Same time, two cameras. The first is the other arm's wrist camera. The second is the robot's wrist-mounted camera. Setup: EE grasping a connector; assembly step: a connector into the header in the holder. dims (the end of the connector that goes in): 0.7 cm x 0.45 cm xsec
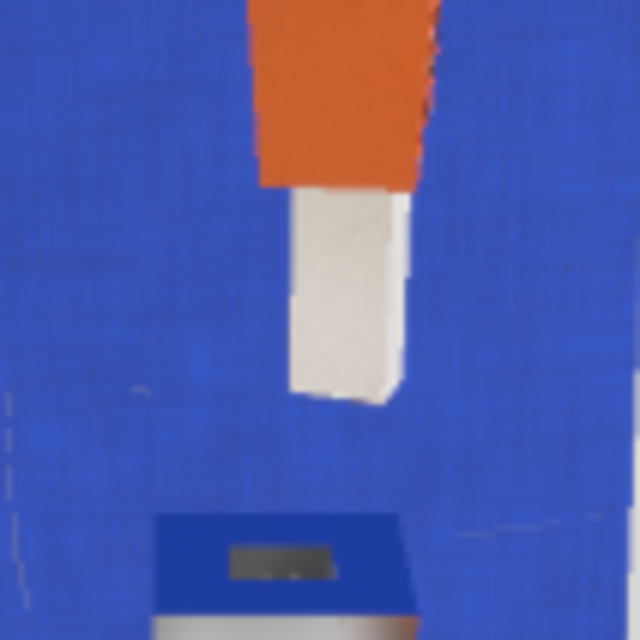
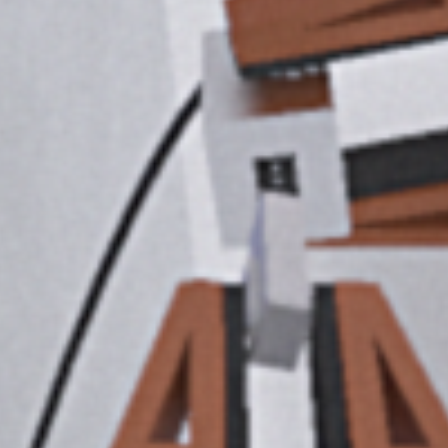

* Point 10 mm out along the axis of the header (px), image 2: [279, 228]
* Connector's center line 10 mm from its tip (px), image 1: [349, 255]
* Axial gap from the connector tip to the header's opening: 13.9 mm
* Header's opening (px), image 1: [281, 561]
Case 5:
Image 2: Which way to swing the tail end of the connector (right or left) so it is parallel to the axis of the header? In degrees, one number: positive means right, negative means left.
0
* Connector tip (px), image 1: [345, 387]
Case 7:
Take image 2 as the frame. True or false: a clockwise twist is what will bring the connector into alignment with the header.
False
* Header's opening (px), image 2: [277, 181]
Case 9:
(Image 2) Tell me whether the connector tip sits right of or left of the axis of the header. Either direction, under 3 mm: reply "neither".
neither
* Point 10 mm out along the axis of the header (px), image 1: [283, 438]
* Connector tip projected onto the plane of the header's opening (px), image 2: [271, 152]
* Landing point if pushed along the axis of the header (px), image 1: [339, 560]
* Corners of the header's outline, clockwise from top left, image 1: [228, 545], [331, 545], [335, 578], [229, 578]
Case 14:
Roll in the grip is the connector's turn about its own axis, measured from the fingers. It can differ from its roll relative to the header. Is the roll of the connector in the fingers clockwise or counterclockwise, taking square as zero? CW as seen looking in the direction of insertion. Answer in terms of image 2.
Clockwise
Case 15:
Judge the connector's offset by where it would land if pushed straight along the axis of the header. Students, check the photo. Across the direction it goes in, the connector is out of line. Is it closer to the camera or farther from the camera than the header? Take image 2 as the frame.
Closer
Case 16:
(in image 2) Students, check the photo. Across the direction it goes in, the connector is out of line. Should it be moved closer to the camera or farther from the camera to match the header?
Farther
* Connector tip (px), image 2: [274, 217]
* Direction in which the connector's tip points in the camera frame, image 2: [0.01, -0.54, 0.84]
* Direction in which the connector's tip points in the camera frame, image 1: [0.00, 0.91, 0.41]
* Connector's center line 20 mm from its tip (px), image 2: [281, 328]
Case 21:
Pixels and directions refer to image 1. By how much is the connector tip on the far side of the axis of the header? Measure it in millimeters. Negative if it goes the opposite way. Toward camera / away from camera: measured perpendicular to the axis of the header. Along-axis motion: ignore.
0.5
